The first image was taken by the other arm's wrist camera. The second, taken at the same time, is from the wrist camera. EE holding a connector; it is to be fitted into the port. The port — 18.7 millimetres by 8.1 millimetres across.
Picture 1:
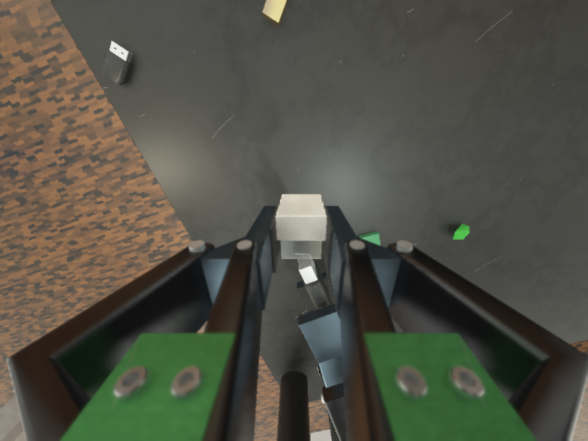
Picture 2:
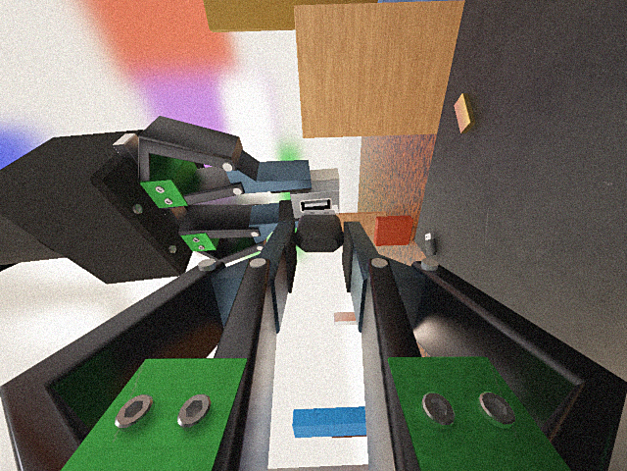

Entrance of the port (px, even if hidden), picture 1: [301, 244]
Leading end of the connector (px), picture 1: [303, 259]
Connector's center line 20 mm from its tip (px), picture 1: [316, 285]
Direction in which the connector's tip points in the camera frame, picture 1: [-0.38, -0.86, -0.35]
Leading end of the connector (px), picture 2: [319, 215]
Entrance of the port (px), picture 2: [315, 205]
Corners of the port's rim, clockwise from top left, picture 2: [300, 201], [330, 199], [330, 209], [301, 211]
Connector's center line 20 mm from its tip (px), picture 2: [319, 229]
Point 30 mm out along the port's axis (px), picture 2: [319, 241]
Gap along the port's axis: 11.5 mm
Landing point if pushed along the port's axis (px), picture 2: [318, 203]
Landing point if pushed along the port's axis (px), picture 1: [303, 242]
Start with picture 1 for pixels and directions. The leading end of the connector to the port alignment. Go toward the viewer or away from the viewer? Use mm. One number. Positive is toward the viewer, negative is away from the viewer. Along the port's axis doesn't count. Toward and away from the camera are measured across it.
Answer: 1.6
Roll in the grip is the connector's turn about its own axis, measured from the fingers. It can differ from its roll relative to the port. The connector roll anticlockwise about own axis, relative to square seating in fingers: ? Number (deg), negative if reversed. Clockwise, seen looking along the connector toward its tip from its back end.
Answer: 0
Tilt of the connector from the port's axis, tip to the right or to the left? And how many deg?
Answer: 22° left
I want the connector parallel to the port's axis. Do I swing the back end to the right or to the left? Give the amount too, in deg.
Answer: 22° left
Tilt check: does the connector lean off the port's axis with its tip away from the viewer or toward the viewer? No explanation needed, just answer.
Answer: Away
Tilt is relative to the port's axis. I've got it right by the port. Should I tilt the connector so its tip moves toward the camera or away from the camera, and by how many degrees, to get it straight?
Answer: Tip toward the camera, 3°
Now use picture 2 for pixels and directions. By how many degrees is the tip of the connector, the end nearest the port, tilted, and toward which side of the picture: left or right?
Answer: 2° to the right
